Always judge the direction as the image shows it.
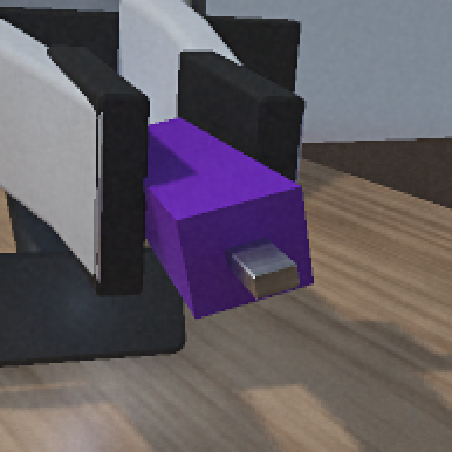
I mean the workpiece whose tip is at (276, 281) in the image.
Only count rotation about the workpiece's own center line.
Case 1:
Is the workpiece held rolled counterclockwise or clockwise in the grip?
counterclockwise
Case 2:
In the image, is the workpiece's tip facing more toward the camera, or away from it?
toward
